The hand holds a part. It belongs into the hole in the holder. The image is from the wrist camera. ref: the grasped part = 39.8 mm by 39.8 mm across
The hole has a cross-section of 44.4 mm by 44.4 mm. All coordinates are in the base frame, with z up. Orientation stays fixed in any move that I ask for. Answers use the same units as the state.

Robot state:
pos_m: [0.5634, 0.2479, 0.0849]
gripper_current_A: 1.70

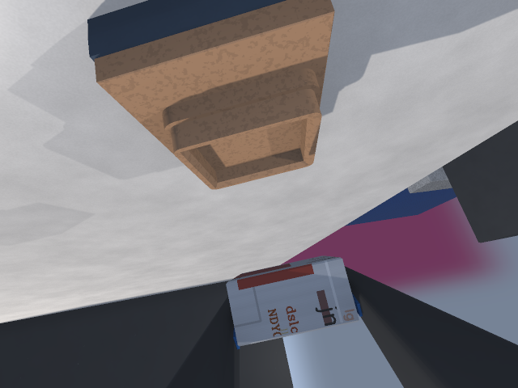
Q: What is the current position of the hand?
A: [0.5634, 0.2479, 0.0849]
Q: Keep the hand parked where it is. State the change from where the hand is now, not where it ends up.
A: [0.0000, 0.0000, 0.0000]
